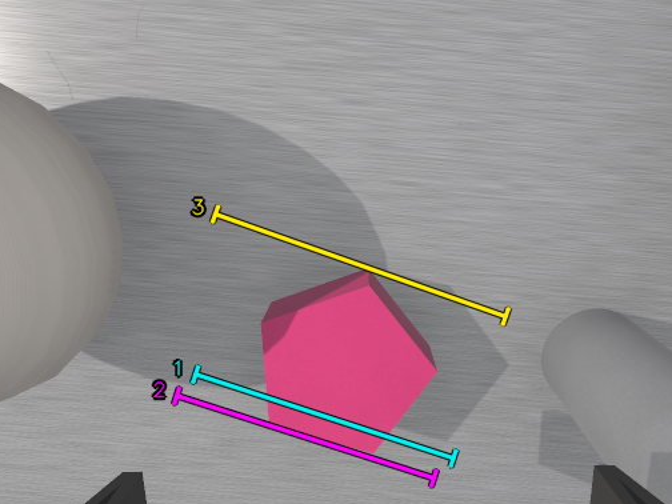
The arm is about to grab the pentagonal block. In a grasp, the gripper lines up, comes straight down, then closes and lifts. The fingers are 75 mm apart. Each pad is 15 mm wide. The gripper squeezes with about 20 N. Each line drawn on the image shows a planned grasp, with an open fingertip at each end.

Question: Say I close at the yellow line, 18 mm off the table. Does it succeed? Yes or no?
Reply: No
